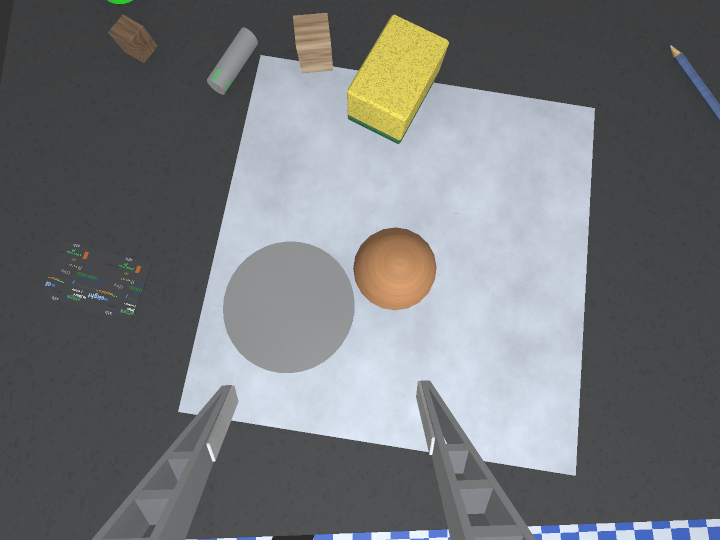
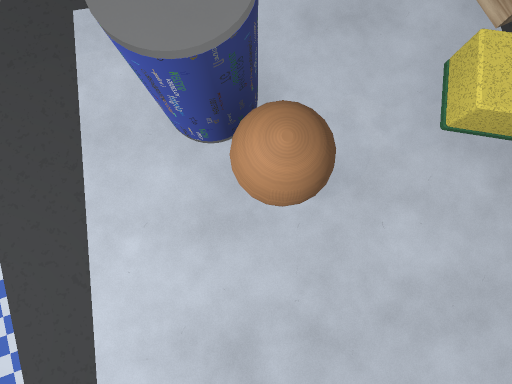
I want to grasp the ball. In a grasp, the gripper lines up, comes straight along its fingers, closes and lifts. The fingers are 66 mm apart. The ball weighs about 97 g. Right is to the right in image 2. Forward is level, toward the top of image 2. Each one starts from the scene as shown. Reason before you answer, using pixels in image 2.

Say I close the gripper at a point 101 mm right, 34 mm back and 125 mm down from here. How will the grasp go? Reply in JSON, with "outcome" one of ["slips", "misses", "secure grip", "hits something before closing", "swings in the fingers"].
Open fingertips: (306, 124) and (346, 222)
Their height above the table: 42 mm
Way in: a finger hits the ball at (277, 118).
Answer: {"outcome": "hits something before closing"}

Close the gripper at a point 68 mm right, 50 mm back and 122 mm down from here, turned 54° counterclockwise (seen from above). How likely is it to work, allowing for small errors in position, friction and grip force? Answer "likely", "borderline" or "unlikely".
Open fingertips: (220, 181) and (326, 212)
Their height above the table: 45 mm
Way in: clear.
The fingers overlap it by 4 mm from their tips.
They meet a corner or a slope.
That's too steep for friction to hold.
Answer: unlikely
